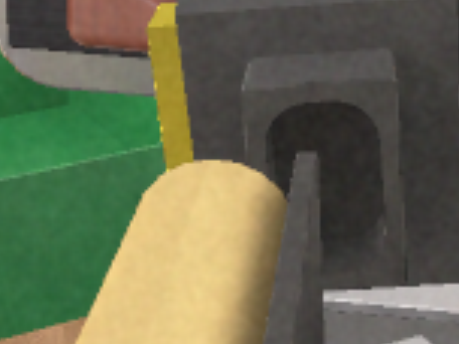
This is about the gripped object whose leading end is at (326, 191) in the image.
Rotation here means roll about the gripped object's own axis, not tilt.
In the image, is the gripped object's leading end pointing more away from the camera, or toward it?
Toward
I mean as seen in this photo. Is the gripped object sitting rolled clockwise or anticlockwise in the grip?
Anticlockwise
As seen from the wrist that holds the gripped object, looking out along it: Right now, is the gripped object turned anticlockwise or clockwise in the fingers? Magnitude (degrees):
Clockwise, 9 degrees
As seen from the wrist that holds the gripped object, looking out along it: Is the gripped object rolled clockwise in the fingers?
Yes
